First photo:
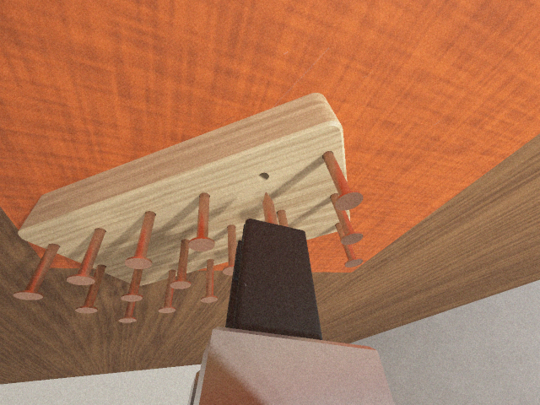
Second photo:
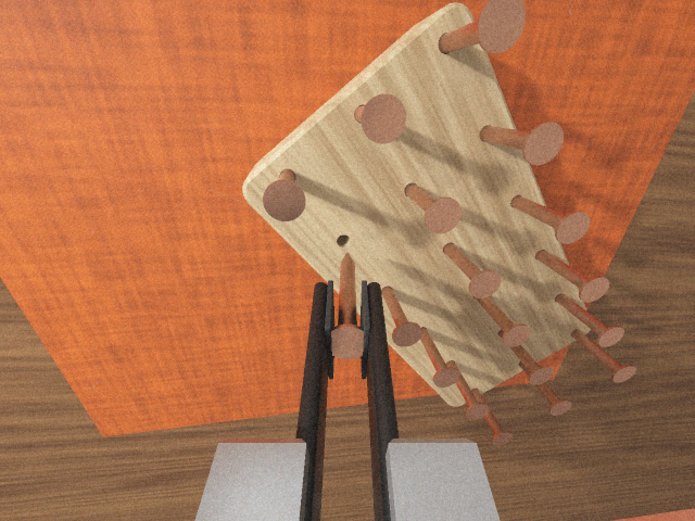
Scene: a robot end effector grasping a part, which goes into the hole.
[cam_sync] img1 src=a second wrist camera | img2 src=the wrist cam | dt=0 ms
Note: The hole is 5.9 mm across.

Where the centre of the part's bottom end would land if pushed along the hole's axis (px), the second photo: x=343, y=241
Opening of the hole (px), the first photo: x=263, y=176
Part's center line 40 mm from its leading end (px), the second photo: x=347, y=325
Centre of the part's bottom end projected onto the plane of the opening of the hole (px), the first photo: x=263, y=176
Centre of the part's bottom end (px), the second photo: x=347, y=253
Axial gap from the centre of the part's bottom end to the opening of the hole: 11.4 mm
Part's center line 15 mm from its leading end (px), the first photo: x=269, y=213
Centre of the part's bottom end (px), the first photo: x=266, y=192
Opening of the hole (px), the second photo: x=343, y=241

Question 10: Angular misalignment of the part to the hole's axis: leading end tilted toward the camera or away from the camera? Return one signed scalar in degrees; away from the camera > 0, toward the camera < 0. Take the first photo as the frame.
+9

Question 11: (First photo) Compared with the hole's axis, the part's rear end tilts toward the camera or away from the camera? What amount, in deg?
Toward, 9°
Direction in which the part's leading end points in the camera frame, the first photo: [-0.13, -0.66, 0.74]
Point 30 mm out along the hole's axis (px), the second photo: x=355, y=277
